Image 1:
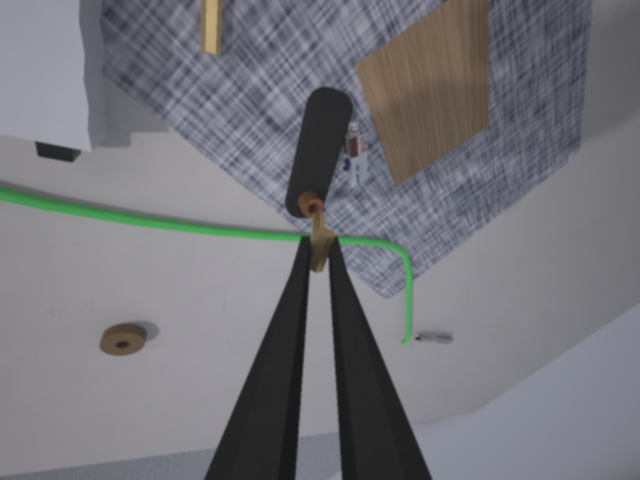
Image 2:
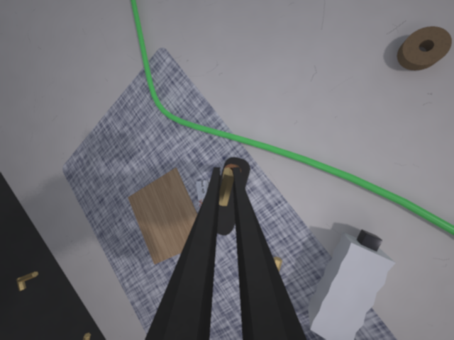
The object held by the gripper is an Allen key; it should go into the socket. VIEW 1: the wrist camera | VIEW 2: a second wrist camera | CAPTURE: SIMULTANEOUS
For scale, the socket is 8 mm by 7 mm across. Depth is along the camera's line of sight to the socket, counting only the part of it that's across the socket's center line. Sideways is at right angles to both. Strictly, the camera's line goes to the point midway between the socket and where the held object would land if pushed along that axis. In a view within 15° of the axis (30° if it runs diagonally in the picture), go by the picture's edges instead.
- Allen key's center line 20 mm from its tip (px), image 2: (227, 175)
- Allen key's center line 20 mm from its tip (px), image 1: (318, 234)
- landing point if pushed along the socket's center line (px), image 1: (313, 209)

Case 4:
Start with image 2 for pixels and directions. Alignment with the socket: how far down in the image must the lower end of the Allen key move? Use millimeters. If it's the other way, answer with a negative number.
+0.1
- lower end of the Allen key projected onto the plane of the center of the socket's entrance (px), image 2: (230, 171)
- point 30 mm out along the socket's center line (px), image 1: (331, 237)
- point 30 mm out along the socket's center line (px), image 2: (218, 171)

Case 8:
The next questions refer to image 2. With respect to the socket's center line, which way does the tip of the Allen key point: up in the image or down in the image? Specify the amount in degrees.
7° up

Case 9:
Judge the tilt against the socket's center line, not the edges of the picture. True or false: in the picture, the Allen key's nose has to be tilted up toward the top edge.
False
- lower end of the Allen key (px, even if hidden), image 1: (318, 216)
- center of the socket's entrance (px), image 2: (230, 171)
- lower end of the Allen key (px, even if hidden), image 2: (227, 171)
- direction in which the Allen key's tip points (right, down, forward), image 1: [0.00, -0.53, 0.85]
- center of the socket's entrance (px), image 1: (313, 208)

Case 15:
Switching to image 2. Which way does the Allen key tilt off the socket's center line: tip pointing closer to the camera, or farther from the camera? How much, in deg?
19° farther

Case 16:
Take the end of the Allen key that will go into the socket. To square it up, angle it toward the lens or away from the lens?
Toward the lens
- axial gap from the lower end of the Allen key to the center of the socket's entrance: 9.2 mm
